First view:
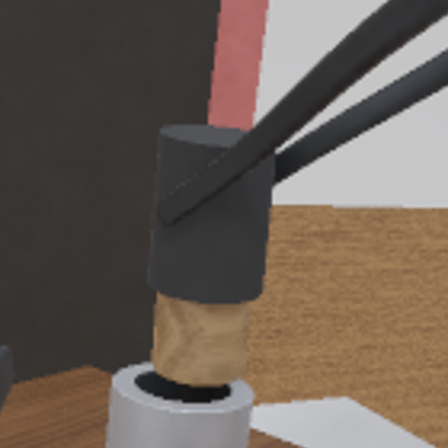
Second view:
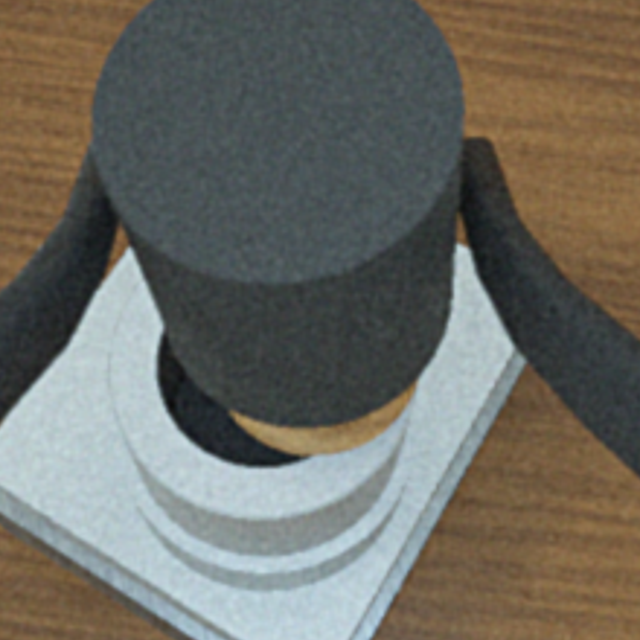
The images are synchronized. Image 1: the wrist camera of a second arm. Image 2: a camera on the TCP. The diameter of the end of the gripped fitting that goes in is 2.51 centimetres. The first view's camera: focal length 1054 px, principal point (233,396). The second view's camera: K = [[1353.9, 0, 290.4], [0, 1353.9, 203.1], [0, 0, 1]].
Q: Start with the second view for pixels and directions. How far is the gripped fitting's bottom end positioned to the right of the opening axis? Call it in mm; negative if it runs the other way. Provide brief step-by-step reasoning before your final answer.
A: Tip at (317,355), opening at (263,362)
Gap along the axis ≈ 3.3 mm
Pushed straight in, it lands at (317,364)
Its miss has a component of 54.2 px right
Scale that way ≈ 8.16 px/mm
Offset = 54.2 / 8.16 = 6.6 mm
So: 6.6

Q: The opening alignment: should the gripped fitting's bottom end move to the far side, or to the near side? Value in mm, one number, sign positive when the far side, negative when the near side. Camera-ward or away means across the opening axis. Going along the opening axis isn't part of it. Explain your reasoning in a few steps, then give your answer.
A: The second view: tip at (317,355), opening at (263,362)
The first view: tip at (197,368), opening at (183,385)
Let g be the gap along the axis, d the offset away from the second view's camera, and s the offset to the right in the second view
s ≈ 6.6 mm
In the second view it looks 0.4 mm out along the axis: 0.31 g + 0.95 d - 0.06 s = 0.4
In the first view it looks 5.0 mm out along the axis: 0.94 g + 0.15 d + 0.29 s = 5.0
Solving: g = 3.3 mm, d = -0.2 mm
So: 0.2

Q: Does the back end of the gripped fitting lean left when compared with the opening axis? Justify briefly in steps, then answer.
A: Tip at (317,355)
50 mm back along its center line: (287,177)
If it were straight, that would be at (328,172)
The difference has a component of 40.5 px left
At about 11.53 px/mm, that's 40.5 / 11.53 = 3.5 mm
Its back end leans asin(3.5 / 50) = 4° that way, so its tip points right
So: Yes

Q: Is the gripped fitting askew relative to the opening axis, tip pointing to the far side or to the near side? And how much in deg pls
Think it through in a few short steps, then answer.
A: If it were straight, the gripped fitting would be seen about 18° from end-on
It's seen about 18° from end-on
Its back end leans 18 - 18 = 0°
So: 0°
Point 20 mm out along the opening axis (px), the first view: (191,313)
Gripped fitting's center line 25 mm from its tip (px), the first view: (205,280)
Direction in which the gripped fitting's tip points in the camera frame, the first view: [-0.10, 0.91, 0.40]
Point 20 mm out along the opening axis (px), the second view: (259,304)
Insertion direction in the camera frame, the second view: [0.00, 0.42, 0.91]
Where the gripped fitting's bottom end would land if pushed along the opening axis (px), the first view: (196,380)

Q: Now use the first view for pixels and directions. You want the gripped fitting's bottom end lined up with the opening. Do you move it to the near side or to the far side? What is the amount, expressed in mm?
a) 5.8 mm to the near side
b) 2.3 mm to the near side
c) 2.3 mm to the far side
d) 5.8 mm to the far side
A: a

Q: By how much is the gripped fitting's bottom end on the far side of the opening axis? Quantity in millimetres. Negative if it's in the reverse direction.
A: 5.8

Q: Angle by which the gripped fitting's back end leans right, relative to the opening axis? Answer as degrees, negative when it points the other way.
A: -1

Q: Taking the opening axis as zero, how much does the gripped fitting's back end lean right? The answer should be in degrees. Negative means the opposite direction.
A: -1

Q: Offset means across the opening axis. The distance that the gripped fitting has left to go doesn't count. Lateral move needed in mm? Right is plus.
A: -3.3 mm

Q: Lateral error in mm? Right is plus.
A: 3.3 mm
